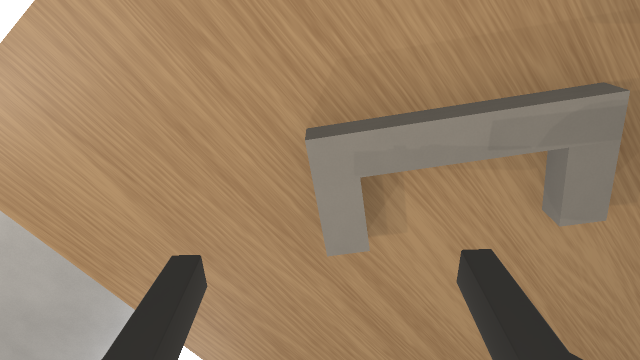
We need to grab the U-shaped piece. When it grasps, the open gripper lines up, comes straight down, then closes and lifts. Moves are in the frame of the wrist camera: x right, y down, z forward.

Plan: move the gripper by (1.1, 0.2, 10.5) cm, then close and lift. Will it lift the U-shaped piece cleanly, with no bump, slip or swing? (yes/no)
yes
